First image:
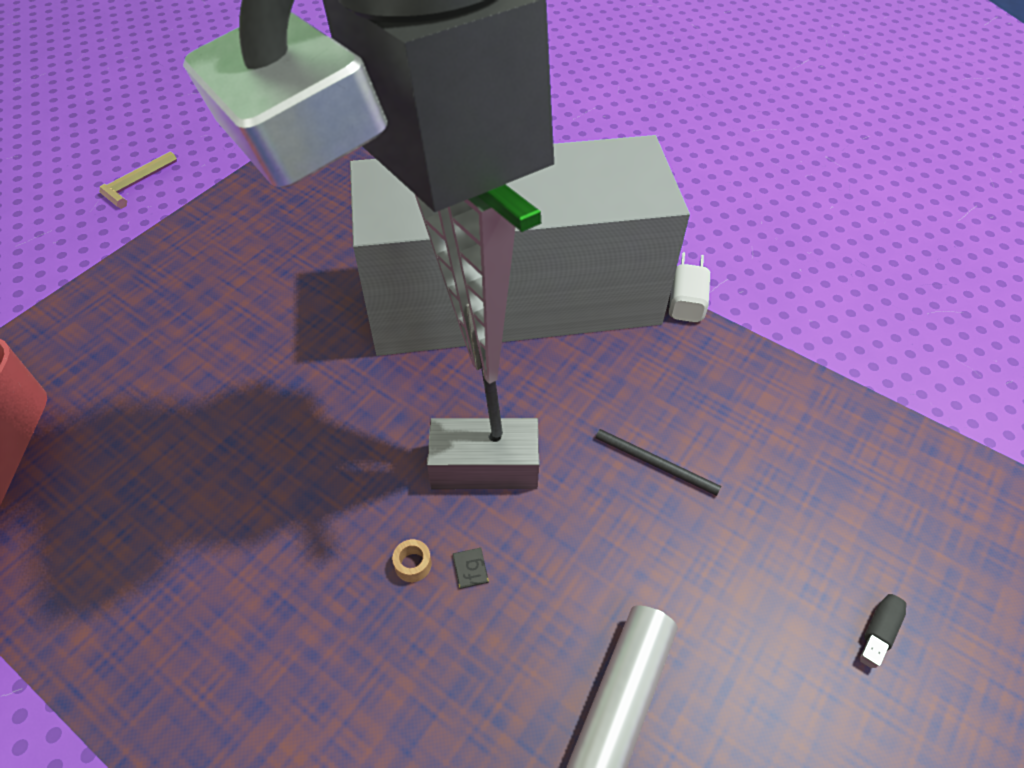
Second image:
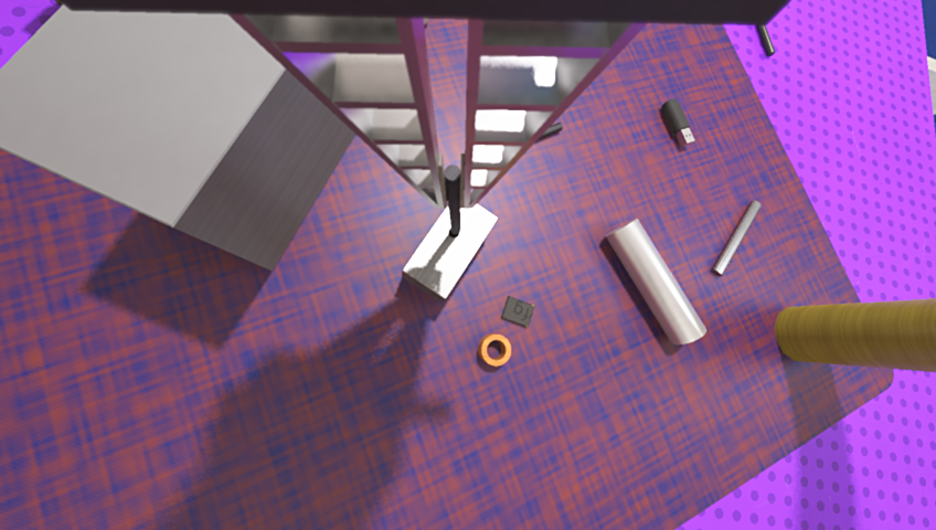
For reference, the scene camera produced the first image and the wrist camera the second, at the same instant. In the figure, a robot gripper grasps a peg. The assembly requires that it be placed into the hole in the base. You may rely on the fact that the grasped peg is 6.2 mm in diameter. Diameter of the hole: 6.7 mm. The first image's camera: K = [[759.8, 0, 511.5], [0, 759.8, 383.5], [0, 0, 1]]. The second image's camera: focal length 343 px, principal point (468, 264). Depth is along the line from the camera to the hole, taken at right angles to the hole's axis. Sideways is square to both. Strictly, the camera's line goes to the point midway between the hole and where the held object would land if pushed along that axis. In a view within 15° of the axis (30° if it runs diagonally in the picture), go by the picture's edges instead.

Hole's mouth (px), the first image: (495, 436)
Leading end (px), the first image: (497, 433)
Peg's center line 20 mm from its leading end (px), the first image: (493, 407)
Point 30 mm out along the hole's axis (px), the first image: (494, 404)
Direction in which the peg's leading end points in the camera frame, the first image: [0.08, 0.71, 0.70]
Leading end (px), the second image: (455, 229)
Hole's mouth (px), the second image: (454, 232)
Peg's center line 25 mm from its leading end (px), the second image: (455, 215)
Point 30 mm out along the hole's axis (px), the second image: (462, 216)
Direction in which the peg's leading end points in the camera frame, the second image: [-0.02, 0.18, 0.98]
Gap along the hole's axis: 3 mm
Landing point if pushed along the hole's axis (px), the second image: (455, 230)
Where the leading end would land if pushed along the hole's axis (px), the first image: (497, 436)
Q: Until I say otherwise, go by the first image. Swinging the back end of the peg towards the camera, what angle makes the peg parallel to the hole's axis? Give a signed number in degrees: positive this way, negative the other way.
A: 9
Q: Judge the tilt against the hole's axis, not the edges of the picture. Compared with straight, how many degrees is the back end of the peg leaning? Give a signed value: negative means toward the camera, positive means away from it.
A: +9°
